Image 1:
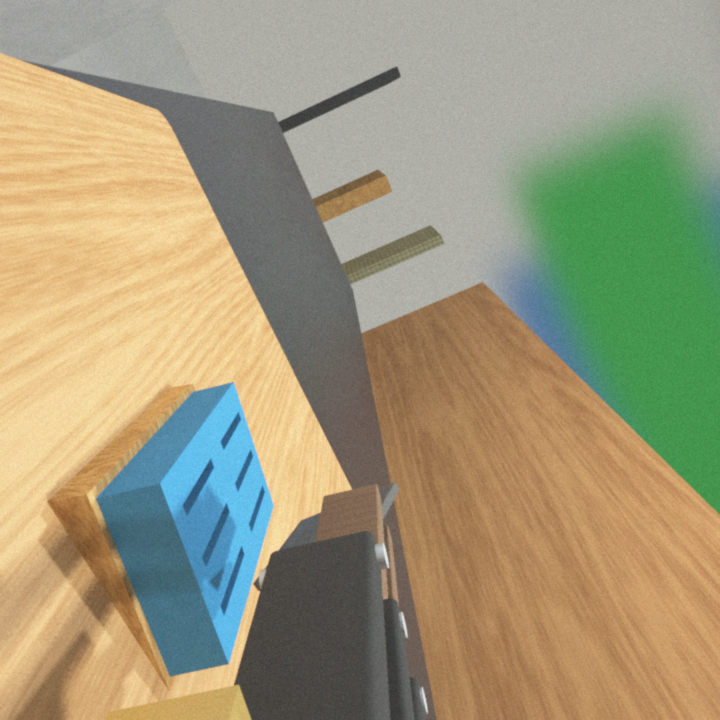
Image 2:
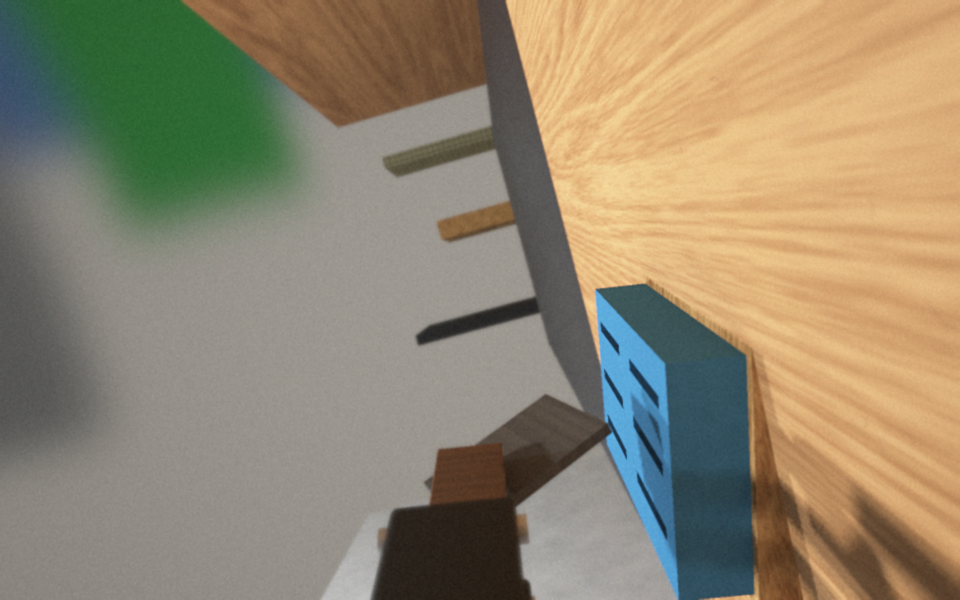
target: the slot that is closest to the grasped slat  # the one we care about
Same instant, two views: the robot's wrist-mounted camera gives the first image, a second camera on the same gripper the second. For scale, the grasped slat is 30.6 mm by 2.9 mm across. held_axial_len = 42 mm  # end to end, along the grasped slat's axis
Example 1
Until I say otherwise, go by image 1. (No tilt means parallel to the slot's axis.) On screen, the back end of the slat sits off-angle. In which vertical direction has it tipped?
Up
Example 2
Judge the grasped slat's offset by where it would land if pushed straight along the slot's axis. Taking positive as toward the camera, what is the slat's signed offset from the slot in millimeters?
+4.2 mm
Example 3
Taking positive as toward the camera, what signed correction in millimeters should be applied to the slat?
-4.2 mm
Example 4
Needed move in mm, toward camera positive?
-4.2 mm
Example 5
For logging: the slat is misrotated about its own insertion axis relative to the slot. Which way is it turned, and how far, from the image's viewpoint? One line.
clockwise 2 degrees
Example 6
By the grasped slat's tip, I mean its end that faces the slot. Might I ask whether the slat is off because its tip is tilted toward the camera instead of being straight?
No
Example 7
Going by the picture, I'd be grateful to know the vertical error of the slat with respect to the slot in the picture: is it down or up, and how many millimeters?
Up, 4.2 mm
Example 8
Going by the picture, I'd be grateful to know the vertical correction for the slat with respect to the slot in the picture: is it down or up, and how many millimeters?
Down, 4.2 mm
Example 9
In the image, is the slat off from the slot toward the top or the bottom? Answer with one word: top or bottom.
top
